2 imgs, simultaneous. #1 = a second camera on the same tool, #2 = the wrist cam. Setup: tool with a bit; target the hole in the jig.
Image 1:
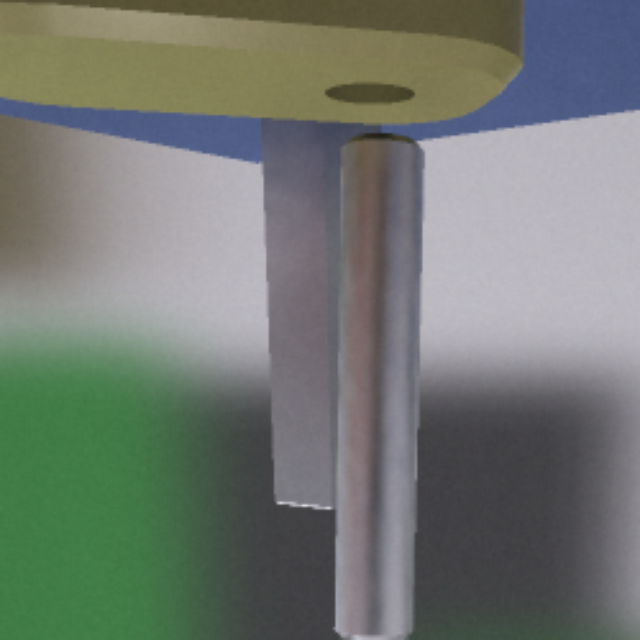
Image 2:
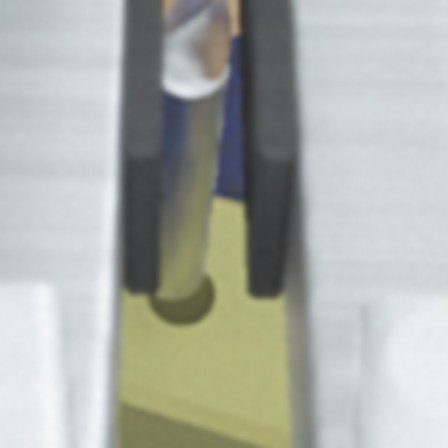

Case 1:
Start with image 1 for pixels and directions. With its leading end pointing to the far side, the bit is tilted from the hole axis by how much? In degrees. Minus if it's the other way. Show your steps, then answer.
If it were straight, the bit would be seen about 80° from end-on
It's seen about 75° from end-on
Its back end leans 80 - 75 = 5° to the near side, so its leading end points to the far side
Answer: +5

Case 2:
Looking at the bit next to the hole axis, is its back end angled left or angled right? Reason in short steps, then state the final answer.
Leading end at [383, 142]
30 mm back along its center line: [374, 587]
If it were straight, that would be at [388, 581]
The difference has a component of 13.7 px left
At about 13.86 px/mm, that's 13.7 / 13.86 = 1.0 mm
Its back end leans asin(1.0 / 30) = 2° that way, so its leading end points right
Answer: left
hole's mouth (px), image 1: [370, 94]
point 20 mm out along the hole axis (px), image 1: [374, 402]
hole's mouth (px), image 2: [181, 293]
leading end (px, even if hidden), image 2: [172, 270]
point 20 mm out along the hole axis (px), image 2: [184, 158]
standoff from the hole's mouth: 2.9 mm
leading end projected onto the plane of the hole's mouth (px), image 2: [171, 288]
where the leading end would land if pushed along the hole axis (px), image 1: [382, 95]

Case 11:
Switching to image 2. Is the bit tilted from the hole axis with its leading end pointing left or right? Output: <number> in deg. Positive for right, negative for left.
-2
